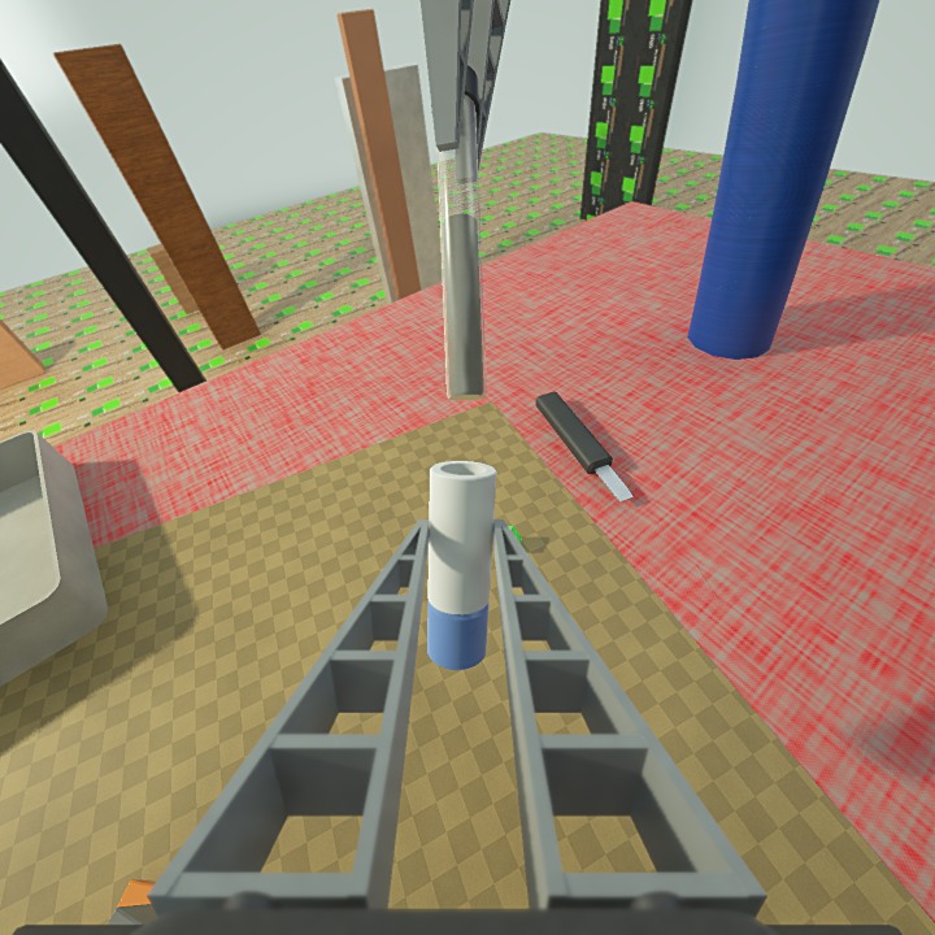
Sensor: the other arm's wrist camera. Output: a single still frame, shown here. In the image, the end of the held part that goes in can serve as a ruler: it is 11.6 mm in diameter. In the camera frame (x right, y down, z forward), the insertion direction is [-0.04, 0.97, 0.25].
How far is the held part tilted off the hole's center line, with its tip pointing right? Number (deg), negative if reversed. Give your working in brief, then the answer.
Tip at (467, 397)
50 mm back along its center line: (460, 226)
If it were straight, that would be at (474, 204)
The difference has a component of 14.0 px left
At about 3.63 px/mm, that's 14.0 / 3.63 = 3.9 mm
Its back end leans asin(3.9 / 50) = 4° that way, so its tip points right
Final answer: 4

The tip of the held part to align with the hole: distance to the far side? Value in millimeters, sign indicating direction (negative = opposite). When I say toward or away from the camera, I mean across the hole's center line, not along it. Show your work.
Tip at (467, 397), hole at (463, 468)
Gap along the axis ≈ 20.2 mm
Pushed straight in, it lands at (464, 465)
Its miss has a component of 3.5 px to the far side
Scale that way ≈ 0.87 px/mm
Offset = 3.5 / 0.87 = 4.0 mm
Final answer: -4.0

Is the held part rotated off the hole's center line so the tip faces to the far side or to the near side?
near side
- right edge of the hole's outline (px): (486, 469)
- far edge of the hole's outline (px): (463, 463)
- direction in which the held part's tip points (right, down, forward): [0.04, 1.00, -0.01]
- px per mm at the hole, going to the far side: 0.9
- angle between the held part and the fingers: 8 deg
